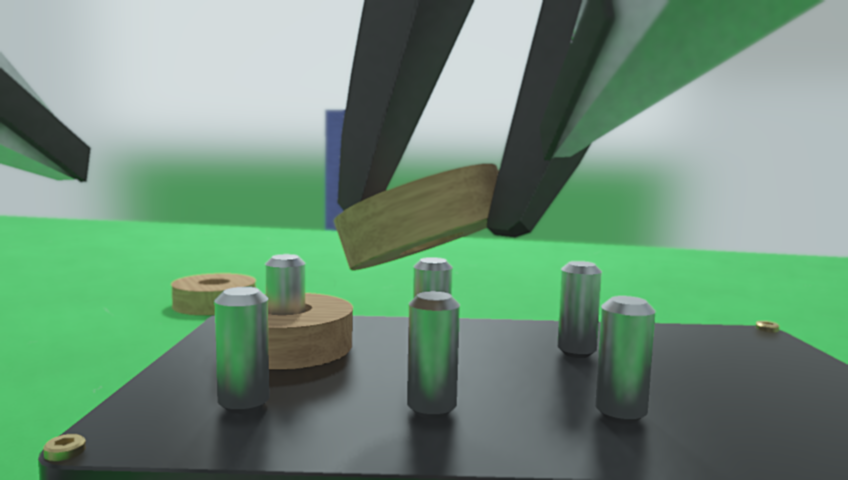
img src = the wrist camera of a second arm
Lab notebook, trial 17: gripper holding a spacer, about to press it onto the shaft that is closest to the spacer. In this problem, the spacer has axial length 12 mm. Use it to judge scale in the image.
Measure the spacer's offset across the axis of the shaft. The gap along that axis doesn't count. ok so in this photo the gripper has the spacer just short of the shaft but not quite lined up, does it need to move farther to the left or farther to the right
farther to the right
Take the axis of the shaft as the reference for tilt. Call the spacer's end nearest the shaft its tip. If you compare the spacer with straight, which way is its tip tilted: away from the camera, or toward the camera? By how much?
Toward the camera, 13 degrees
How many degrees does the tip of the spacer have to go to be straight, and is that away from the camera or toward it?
13°, away from the camera
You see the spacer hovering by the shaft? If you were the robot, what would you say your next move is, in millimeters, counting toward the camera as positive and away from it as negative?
+5.0 mm
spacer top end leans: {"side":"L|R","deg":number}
{"side":"L","deg":20}
